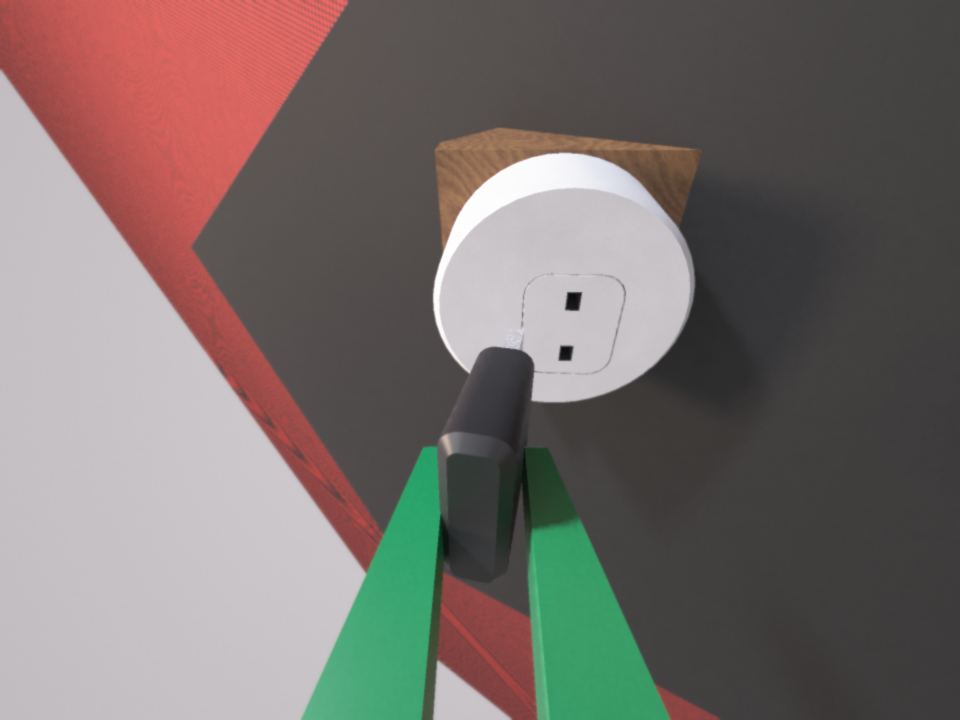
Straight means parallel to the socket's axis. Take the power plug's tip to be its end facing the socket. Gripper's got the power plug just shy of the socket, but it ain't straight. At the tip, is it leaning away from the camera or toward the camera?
Away
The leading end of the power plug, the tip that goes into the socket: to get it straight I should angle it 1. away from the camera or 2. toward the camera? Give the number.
2
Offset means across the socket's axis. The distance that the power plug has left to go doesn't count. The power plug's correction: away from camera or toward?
Away from the camera.
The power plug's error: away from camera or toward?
Toward the camera.
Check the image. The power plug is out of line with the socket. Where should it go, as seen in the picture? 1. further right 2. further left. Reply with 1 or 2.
1
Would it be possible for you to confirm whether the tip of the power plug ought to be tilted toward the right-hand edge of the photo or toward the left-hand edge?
It ought to be tilted toward the left-hand edge.
